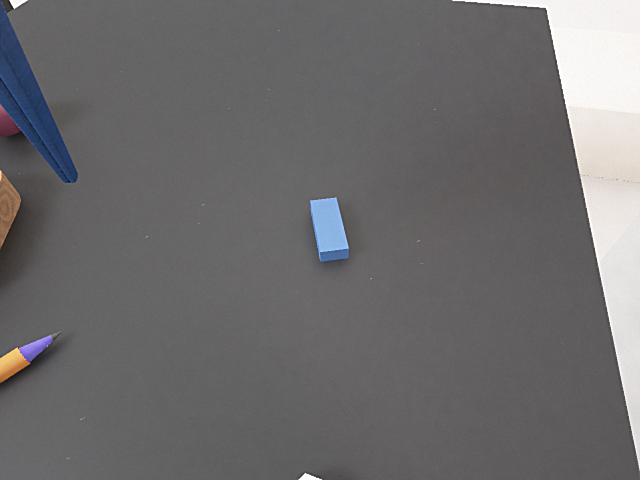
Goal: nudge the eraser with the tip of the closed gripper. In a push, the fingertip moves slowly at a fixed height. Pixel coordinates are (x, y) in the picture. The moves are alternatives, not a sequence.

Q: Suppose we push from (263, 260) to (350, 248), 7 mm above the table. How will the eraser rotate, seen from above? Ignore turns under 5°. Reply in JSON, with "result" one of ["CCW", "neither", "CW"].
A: {"result": "CCW"}

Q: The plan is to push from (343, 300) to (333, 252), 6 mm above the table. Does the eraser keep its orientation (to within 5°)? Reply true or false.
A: true

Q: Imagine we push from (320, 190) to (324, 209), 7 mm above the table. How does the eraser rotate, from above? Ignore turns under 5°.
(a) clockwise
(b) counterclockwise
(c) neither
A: c

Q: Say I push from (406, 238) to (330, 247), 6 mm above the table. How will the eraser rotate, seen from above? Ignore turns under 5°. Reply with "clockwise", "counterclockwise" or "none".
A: clockwise

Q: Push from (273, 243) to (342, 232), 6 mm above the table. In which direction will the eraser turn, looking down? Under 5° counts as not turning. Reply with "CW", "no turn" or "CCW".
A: CCW

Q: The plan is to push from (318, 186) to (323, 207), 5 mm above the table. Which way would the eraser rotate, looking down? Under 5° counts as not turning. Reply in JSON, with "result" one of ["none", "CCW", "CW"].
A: {"result": "none"}

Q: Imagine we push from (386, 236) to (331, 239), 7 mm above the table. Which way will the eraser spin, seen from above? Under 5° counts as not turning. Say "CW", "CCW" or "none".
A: CW

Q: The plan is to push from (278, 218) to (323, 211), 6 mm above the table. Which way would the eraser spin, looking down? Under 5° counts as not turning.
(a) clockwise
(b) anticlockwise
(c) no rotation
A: a

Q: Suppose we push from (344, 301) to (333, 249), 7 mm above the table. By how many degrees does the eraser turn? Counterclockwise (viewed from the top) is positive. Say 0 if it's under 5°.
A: 0

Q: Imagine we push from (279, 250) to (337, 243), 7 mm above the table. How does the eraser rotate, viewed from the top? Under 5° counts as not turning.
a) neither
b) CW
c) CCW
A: c
